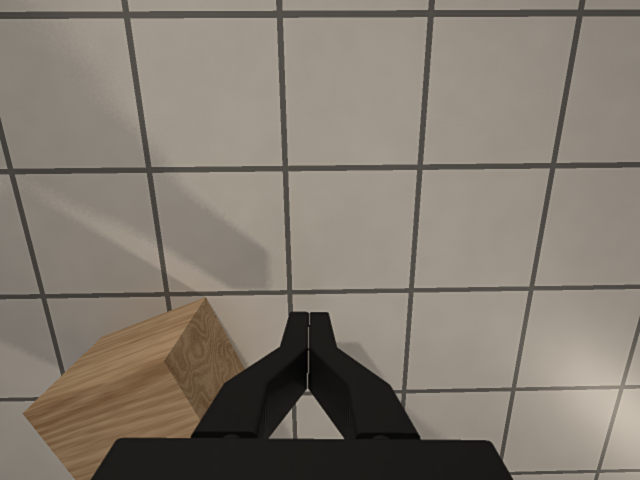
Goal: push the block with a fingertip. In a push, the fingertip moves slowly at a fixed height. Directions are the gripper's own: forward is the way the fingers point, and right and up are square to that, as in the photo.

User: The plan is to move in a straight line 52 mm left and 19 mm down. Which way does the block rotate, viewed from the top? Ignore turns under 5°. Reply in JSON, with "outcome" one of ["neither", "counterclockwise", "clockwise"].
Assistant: {"outcome": "neither"}
